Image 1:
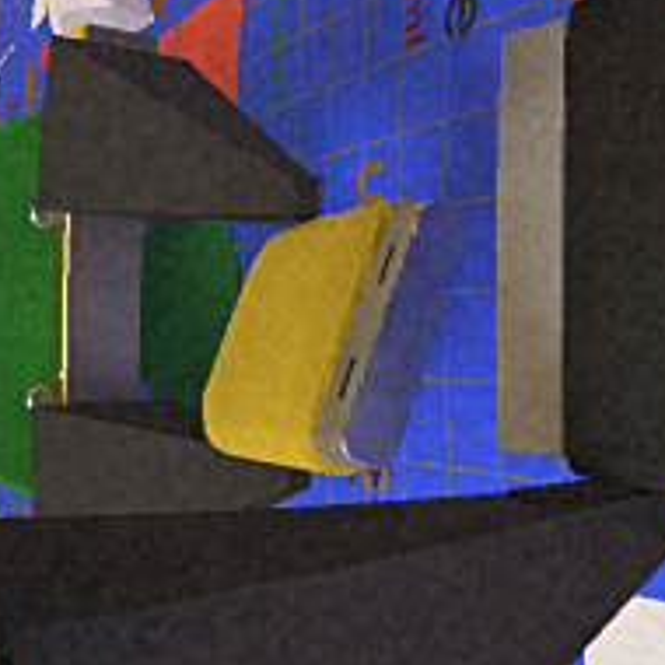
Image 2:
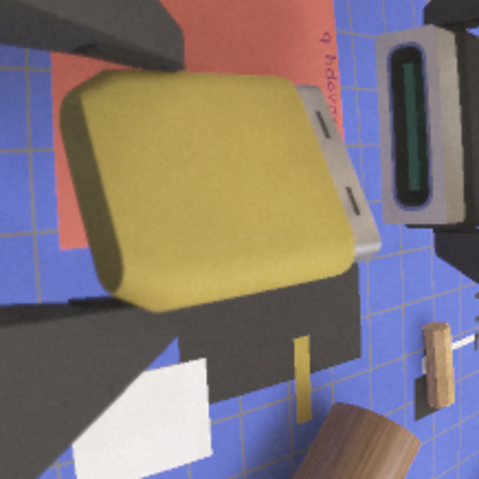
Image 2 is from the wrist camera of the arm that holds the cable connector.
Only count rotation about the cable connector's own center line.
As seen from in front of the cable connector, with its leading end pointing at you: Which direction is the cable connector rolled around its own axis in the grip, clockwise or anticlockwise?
Clockwise

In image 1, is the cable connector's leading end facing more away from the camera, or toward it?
Toward

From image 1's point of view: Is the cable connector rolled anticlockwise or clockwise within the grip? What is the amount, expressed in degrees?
23° clockwise

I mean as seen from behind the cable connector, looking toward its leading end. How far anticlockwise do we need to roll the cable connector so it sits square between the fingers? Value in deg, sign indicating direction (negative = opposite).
-23
